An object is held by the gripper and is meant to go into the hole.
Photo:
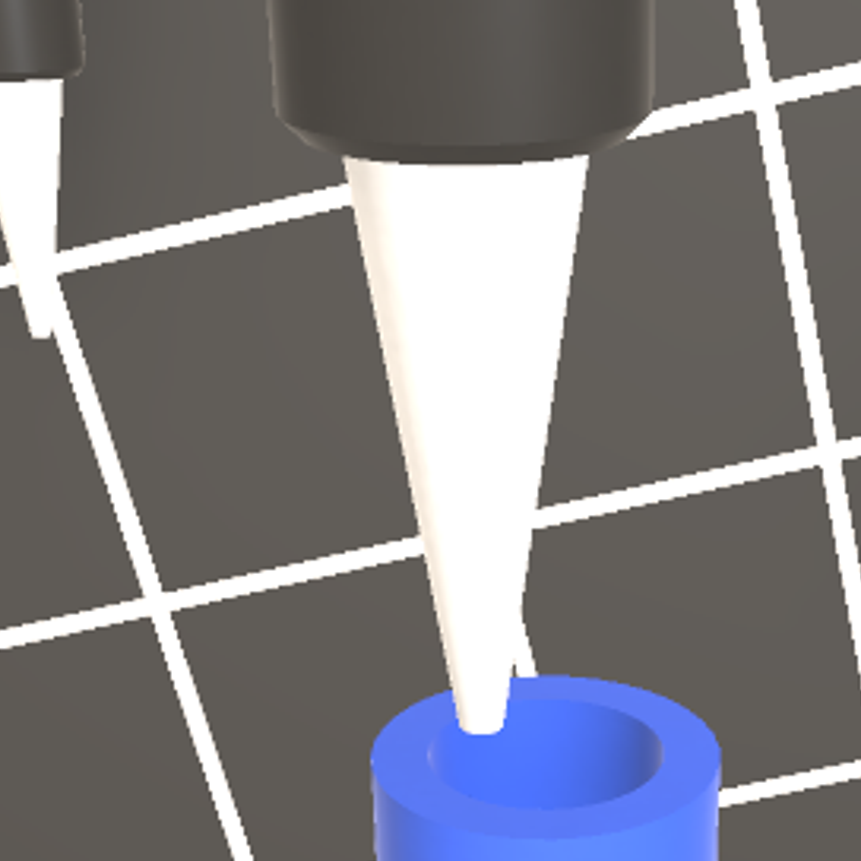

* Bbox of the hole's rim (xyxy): [428, 699, 663, 809]
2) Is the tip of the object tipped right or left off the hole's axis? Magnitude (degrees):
0°
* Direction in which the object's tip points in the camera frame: [-0.01, 0.88, 0.47]
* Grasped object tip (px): (481, 724)
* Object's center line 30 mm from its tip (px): (464, 100)
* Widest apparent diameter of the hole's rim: 236 px
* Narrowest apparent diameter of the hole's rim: 110 px
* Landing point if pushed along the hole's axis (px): (482, 748)
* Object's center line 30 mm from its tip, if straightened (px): (466, 100)
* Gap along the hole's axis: 1.4 mm
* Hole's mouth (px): (546, 751)
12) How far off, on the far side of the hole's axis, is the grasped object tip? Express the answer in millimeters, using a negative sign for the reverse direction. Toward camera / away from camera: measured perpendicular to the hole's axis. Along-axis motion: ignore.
0.4
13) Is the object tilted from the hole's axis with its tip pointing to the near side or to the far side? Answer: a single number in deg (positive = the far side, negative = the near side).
0
